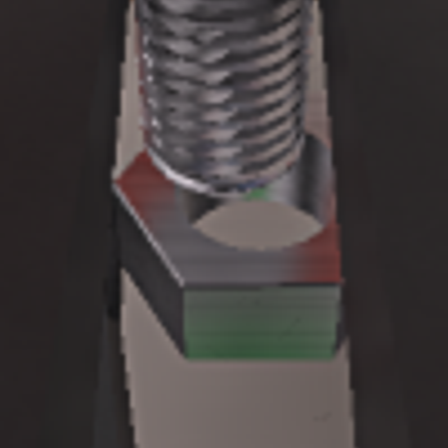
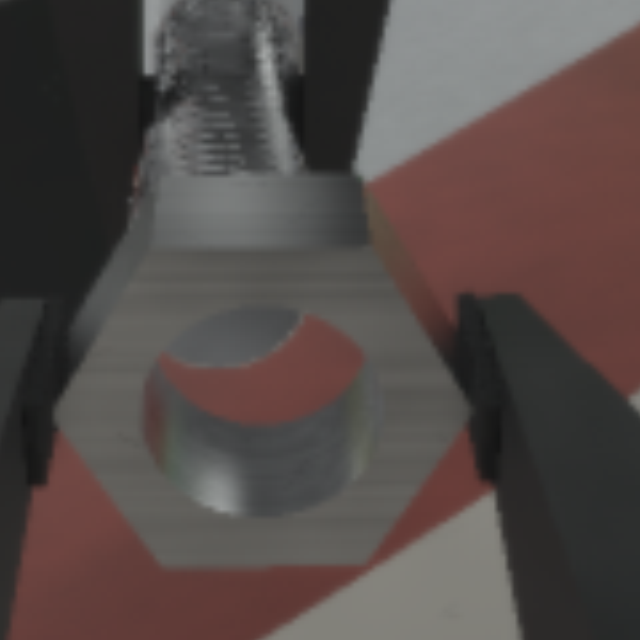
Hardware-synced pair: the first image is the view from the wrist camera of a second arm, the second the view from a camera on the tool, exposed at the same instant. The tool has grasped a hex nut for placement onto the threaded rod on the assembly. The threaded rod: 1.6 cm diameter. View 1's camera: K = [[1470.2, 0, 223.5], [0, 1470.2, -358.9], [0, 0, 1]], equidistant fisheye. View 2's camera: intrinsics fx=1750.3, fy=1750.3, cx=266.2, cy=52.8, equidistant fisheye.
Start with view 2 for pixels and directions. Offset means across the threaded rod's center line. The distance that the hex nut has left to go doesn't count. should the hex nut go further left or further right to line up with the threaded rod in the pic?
further left

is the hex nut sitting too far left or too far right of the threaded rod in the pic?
too far right
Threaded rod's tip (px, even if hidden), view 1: (223, 136)
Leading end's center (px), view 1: (259, 182)
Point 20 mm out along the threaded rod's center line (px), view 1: (223, 256)
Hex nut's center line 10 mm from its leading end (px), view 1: (258, 241)
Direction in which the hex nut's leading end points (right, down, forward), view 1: [0.00, -0.87, -0.50]
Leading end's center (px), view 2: (261, 328)
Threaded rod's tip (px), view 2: (216, 287)
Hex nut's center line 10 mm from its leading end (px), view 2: (261, 390)
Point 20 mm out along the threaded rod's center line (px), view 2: (211, 409)
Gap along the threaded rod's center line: 7.3 mm
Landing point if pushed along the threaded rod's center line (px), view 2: (260, 287)
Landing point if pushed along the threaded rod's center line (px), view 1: (260, 135)
